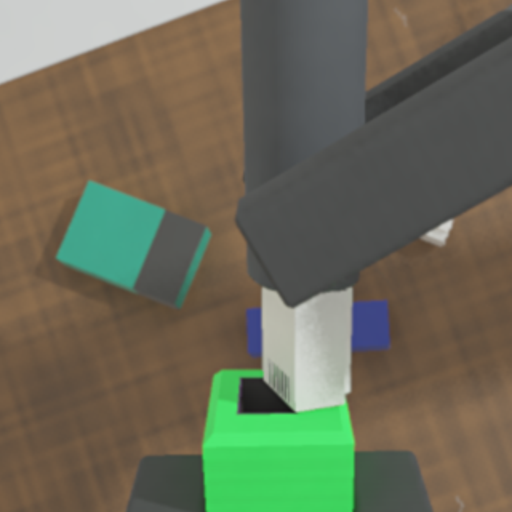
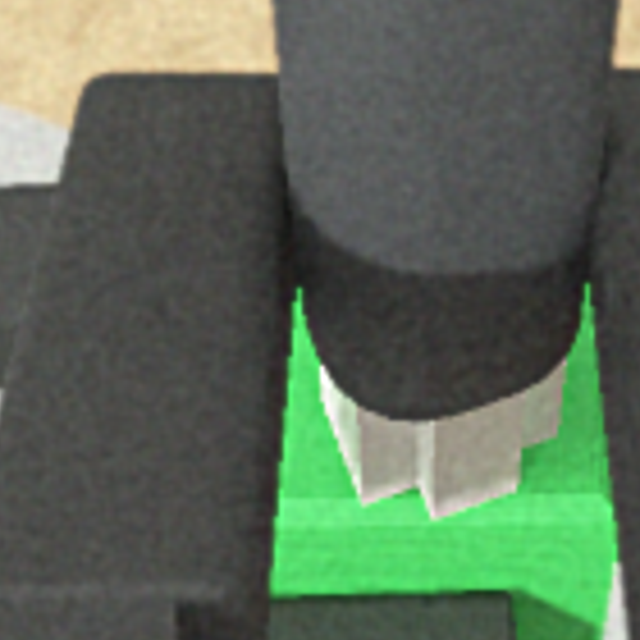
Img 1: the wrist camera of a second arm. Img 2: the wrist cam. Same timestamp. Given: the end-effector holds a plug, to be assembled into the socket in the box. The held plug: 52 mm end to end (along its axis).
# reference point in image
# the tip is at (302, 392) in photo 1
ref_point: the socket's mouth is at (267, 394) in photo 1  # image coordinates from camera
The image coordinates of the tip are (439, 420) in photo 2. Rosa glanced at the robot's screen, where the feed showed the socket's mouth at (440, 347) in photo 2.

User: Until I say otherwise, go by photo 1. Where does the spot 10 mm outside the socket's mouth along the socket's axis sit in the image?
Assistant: (265, 320)
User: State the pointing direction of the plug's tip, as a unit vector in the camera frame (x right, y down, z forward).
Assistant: [-0.02, 0.90, 0.43]
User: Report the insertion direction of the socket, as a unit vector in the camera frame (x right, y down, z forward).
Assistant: [-0.01, 0.90, 0.44]
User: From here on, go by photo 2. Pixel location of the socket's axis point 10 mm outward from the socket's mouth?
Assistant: (439, 267)
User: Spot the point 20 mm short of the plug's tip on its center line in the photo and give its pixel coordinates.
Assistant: (442, 258)
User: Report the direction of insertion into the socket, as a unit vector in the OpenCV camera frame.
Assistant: [-0.03, 0.54, 0.84]
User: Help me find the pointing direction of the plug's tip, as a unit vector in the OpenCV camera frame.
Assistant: [-0.04, 0.54, 0.84]
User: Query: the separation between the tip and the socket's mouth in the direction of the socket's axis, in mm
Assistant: 0
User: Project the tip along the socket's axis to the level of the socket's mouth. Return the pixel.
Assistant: (440, 422)
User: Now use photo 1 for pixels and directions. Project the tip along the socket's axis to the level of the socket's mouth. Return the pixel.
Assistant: (302, 394)
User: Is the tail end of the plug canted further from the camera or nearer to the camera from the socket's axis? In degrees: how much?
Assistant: 1 degree further
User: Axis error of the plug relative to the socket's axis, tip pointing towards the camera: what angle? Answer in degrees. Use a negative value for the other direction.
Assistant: 1
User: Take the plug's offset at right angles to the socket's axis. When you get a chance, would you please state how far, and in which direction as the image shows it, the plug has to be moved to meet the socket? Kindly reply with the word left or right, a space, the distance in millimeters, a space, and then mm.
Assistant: left 5 mm
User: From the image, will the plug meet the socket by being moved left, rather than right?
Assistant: Yes
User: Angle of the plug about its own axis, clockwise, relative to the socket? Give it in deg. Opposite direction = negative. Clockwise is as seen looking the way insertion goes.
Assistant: -20
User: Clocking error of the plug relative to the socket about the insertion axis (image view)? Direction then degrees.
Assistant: CCW 20 deg
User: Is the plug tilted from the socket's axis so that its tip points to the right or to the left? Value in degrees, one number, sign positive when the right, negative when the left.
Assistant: 0
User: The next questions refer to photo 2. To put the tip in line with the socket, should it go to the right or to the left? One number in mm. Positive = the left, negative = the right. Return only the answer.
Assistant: 0
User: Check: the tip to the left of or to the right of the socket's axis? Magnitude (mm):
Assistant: 0 mm
